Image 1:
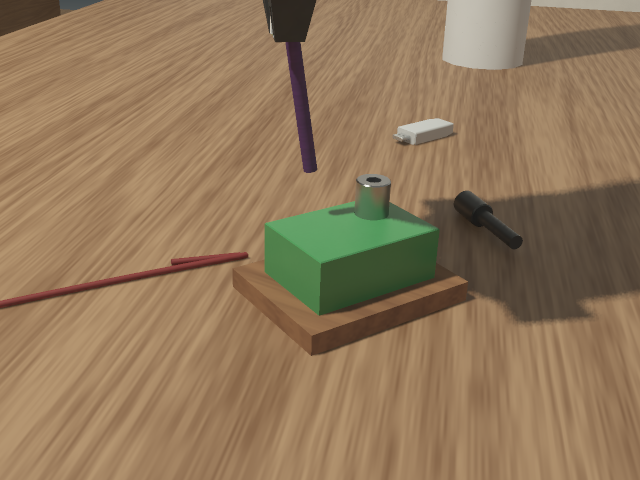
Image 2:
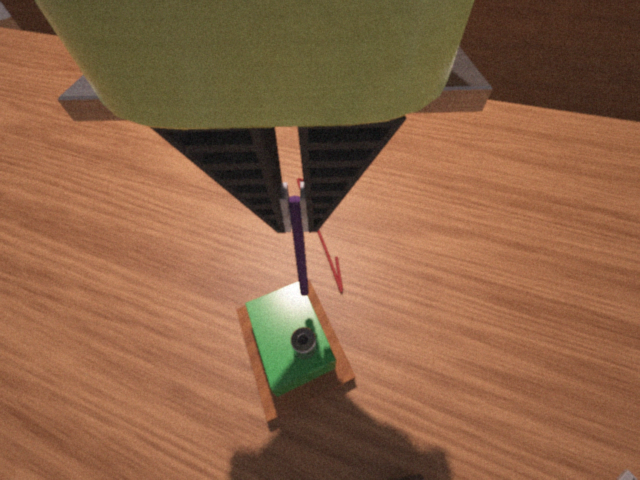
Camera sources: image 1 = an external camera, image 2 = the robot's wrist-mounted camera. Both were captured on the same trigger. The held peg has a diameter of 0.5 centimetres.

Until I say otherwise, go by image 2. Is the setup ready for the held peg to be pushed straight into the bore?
No. Tilt the held peg's top 9 degrees toward the camera, pivoting on its tip. Shift the held peg 4.9 mm left and 22.7 mm toward the camera. Then push it straight in.
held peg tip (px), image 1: (310, 170)
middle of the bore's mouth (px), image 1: (373, 179)
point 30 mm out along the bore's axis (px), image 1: (378, 98)
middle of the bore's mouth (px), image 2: (303, 339)
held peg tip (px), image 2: (304, 292)
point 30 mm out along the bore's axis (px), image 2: (298, 317)
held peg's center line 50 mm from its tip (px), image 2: (297, 222)
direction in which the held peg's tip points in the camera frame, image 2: [0.02, 0.71, 0.70]
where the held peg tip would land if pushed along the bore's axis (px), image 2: (304, 296)
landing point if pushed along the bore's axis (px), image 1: (310, 182)
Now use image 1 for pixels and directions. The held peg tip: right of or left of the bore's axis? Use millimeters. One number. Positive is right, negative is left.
-22.7
